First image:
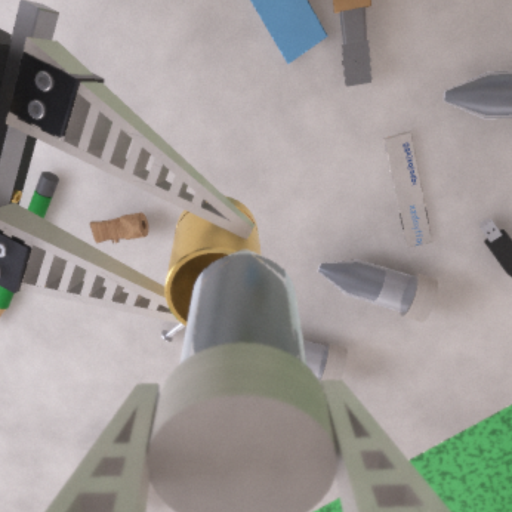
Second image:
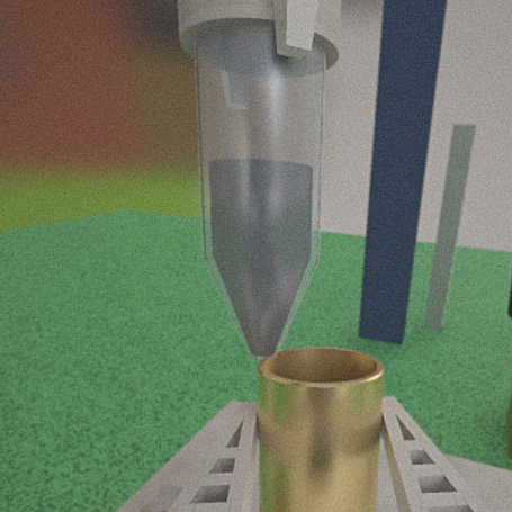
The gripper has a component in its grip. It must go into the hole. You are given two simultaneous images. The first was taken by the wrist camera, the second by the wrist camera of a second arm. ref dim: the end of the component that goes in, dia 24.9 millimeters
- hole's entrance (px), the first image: (215, 293)
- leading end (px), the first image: (244, 259)
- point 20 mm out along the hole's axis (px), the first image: (214, 332)
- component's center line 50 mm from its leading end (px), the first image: (243, 371)
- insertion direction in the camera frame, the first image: [-0.04, -0.50, 0.86]
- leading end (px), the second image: (262, 356)
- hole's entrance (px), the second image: (320, 363)
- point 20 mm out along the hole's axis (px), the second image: (322, 274)
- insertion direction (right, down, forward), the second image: [-0.02, 0.97, 0.24]
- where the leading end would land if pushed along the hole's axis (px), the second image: (262, 358)
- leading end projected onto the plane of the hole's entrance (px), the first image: (244, 258)
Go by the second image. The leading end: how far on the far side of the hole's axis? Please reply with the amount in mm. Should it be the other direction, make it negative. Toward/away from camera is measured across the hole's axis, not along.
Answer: 3.5
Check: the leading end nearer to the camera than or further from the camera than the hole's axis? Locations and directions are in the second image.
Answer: further
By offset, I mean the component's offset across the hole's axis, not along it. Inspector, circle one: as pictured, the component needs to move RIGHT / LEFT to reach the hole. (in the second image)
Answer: Right
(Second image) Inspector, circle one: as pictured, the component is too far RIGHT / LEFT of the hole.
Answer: Left
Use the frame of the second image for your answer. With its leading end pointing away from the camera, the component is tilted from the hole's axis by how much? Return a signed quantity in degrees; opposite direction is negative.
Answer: 2
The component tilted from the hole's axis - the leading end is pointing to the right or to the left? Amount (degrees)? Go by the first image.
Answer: right, 2 degrees
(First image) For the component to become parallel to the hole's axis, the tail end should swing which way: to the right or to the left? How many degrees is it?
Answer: right, 2 degrees
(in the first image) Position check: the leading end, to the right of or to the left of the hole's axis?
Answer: right
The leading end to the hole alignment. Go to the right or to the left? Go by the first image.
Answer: left
